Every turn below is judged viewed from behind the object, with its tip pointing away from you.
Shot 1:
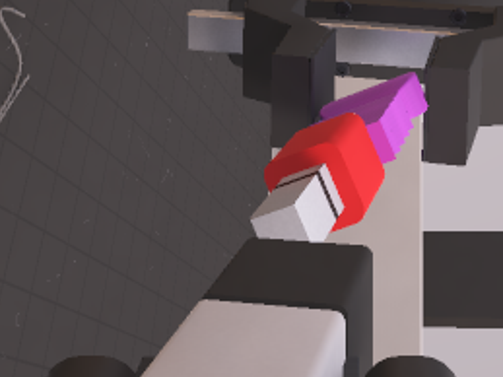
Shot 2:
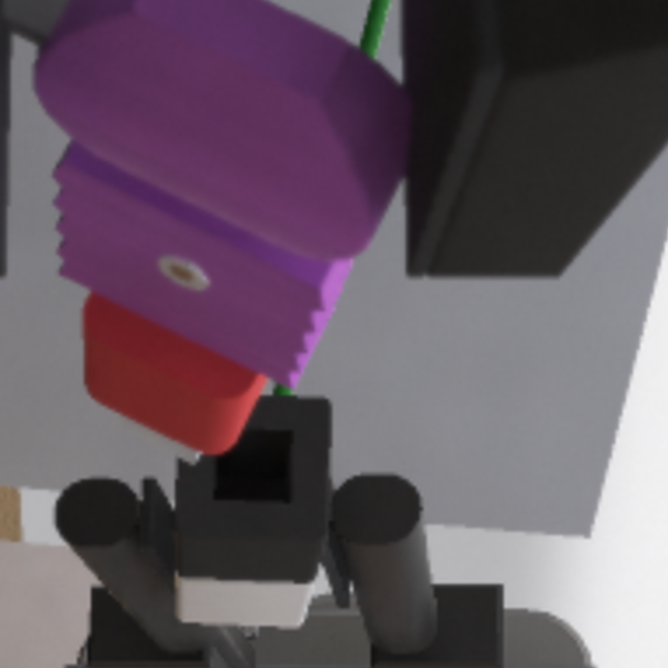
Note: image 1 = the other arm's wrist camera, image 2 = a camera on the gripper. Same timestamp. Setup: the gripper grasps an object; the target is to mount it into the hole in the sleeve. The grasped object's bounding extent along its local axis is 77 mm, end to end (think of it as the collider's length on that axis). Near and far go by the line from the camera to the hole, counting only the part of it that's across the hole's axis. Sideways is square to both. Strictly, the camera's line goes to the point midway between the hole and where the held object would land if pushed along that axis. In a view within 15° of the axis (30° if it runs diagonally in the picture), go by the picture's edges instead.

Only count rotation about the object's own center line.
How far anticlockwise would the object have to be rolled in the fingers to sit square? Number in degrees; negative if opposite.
+26
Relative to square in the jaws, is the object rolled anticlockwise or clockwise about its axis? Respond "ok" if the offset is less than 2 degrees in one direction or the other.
Clockwise
